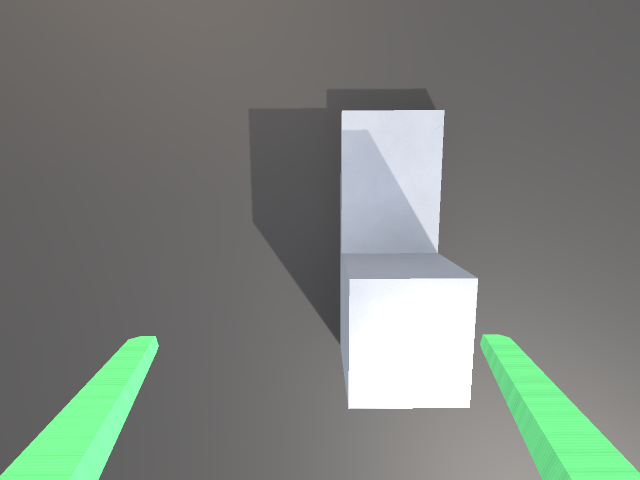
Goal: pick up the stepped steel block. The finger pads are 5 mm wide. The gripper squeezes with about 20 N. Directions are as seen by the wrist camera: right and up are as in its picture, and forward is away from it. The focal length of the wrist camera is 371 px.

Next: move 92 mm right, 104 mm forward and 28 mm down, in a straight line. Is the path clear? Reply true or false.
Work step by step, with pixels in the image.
Path of the gripper's tip: (319, 340) to (484, 340)
Height above the table: 124 mm to 26 mm
After 90 mm, a finger hits the stepped steel block at (348, 338).
Answer: false

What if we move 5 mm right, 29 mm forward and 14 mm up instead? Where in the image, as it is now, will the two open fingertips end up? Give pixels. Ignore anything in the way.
(206, 280) and (458, 279)

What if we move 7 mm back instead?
(146, 347) and (492, 346)

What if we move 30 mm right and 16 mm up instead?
(265, 283) and (589, 281)

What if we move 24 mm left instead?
(69, 341) and (393, 339)

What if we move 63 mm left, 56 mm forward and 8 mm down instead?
(65, 324) and (276, 323)

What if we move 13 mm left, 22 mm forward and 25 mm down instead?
(149, 398) and (415, 396)

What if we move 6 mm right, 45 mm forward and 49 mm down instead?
(222, 432) and (448, 430)

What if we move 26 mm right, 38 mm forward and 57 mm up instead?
(269, 164) and (506, 163)
